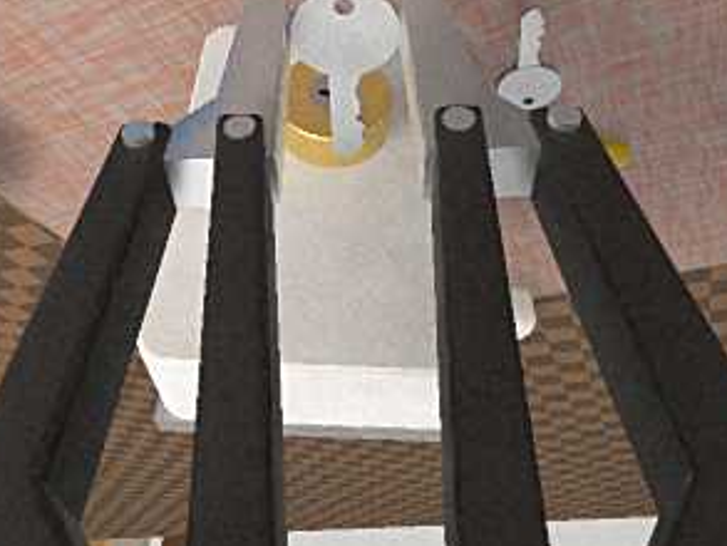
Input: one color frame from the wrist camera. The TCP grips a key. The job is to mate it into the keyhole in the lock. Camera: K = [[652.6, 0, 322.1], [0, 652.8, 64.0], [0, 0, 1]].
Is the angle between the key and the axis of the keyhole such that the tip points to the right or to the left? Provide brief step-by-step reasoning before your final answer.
Tip at (349, 155)
30 mm back along its center line: (345, 53)
If it were straight, that would be at (356, 63)
The difference has a component of 10.6 px to the left
At about 4.95 px/mm, that's 10.6 / 4.95 = 2.1 mm
Its rear end leans asin(2.1 / 30) = 4° that way, so its tip points to the right
Final answer: Right
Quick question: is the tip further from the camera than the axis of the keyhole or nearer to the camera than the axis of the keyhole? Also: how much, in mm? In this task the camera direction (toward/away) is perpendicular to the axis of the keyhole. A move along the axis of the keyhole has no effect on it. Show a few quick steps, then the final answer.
Tip at (349, 155), keyhole at (333, 93)
Gap along the axis ≈ 6.9 mm
Pushed straight in, it lands at (348, 172)
Its miss has a component of 78.4 px nearer to the camera
Scale that way ≈ 3.06 px/mm
Offset = 78.4 / 3.06 = 25.6 mm
Final answer: Nearer, 25.6 mm
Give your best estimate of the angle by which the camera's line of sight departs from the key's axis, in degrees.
43°
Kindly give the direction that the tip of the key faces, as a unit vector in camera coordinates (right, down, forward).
[0.05, 0.78, 0.62]
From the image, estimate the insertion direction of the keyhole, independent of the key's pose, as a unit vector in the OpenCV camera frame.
[-0.01, 0.71, 0.71]
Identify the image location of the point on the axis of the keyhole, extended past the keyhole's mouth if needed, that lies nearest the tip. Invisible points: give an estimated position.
(334, 75)
